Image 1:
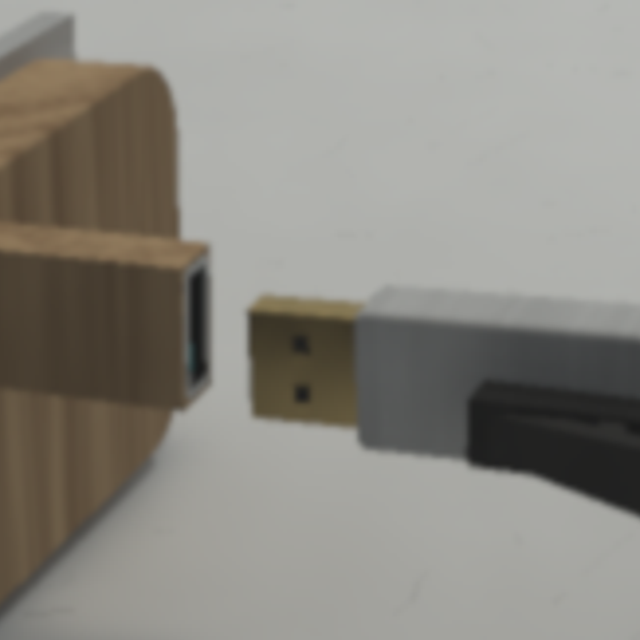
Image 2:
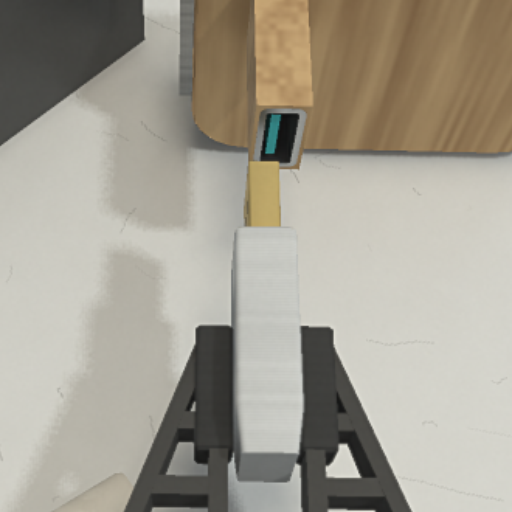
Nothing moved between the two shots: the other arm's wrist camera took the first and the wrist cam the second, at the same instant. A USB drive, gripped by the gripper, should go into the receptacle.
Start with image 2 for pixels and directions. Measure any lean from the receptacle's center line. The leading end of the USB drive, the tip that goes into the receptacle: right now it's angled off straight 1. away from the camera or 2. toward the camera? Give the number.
1
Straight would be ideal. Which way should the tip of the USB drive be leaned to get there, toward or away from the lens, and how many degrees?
Toward the lens, 2°
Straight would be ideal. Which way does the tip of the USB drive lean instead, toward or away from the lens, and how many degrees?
Away from the lens, 2°
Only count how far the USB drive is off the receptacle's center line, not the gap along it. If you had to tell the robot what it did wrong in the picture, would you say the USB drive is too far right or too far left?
I'd say it's too far left.
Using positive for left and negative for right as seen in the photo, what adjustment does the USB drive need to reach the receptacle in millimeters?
-2.9 mm
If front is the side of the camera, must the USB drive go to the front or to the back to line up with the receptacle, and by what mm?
To the front, 1.0 mm.
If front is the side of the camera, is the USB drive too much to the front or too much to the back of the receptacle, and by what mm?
Too much to the back, 1.0 mm.
